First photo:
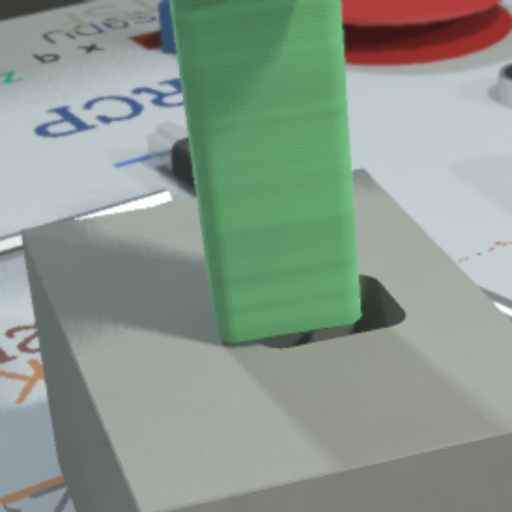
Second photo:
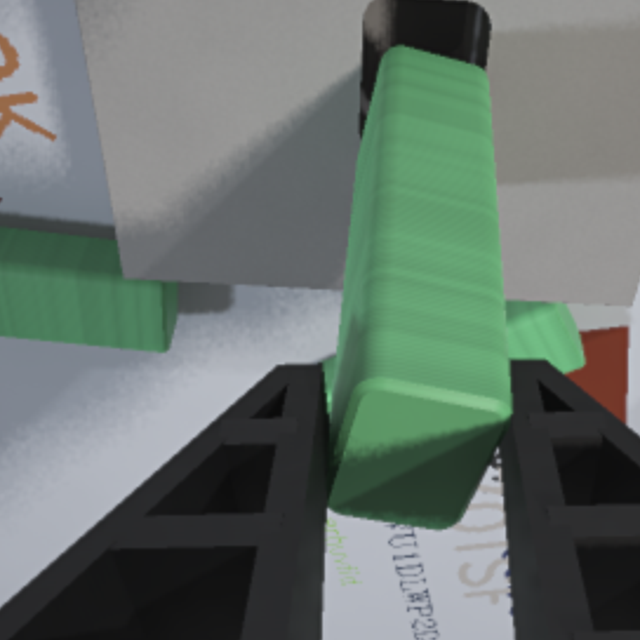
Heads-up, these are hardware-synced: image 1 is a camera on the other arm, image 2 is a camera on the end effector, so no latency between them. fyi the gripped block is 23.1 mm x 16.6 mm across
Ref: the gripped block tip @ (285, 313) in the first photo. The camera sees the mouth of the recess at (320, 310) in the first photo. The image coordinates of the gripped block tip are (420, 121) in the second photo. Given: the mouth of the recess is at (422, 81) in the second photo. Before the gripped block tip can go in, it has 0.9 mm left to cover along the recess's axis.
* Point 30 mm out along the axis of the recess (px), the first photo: (316, 137)

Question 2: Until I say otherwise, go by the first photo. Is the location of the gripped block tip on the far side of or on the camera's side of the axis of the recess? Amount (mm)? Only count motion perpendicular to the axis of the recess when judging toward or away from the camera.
2.1 mm to the camera's side

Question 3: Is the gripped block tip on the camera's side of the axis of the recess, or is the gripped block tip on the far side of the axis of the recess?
Camera's side

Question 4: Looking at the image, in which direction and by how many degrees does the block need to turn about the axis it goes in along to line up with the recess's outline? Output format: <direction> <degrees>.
counterclockwise 10

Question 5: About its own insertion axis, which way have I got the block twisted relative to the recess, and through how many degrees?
Clockwise, through 10 degrees.

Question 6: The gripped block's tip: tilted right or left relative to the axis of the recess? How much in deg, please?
3° right

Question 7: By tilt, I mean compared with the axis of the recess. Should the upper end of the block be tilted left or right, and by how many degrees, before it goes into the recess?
Right, 3 degrees
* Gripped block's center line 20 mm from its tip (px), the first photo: (273, 199)

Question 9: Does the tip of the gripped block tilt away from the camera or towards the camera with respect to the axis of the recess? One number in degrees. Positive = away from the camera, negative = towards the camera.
-1
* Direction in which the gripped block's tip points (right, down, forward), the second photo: [0.00, -0.74, 0.67]

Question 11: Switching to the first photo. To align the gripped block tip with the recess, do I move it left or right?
Right

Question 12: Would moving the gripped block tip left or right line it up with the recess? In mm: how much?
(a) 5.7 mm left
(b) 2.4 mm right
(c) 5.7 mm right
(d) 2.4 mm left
c
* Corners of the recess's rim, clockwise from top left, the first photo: (229, 298), (370, 271), (414, 321), (264, 352)

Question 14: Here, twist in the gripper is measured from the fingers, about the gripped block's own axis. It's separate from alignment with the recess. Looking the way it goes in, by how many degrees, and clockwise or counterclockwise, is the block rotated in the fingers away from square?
It's rotated 15° clockwise away from square.
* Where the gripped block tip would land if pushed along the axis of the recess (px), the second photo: (420, 118)
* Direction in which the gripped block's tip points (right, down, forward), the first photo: [0.10, 0.80, 0.59]
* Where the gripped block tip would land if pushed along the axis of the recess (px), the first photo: (285, 317)
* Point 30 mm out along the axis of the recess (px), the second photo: (427, 186)

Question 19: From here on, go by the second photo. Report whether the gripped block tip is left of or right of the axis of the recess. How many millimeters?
0.6 mm left
